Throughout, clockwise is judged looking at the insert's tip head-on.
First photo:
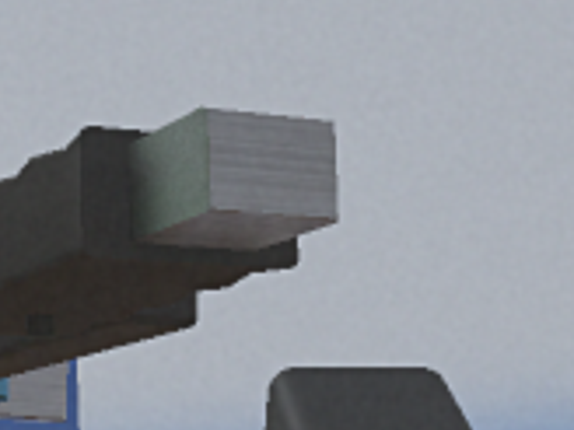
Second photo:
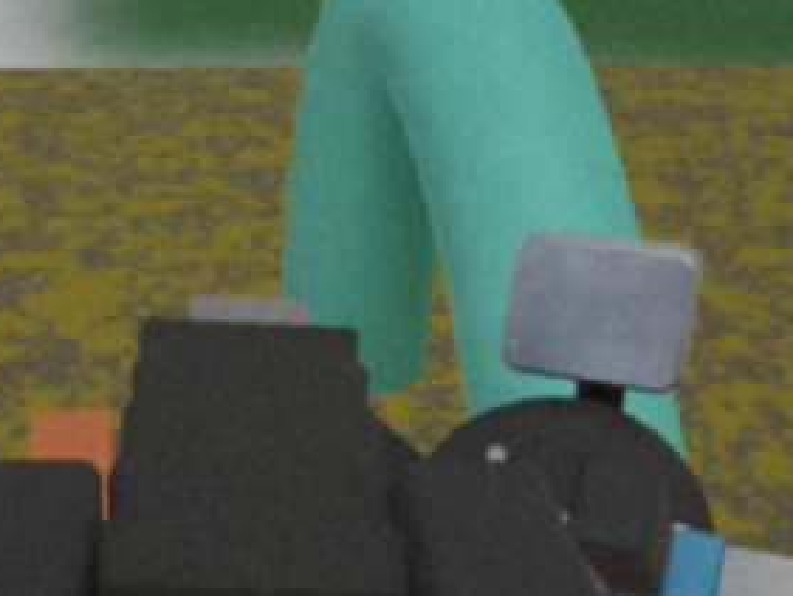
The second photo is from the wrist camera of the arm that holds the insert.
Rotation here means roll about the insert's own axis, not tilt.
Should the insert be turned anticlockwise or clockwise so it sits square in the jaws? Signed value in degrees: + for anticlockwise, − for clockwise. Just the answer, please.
-2

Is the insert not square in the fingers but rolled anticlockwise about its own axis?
Yes

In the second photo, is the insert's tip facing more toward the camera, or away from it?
Away
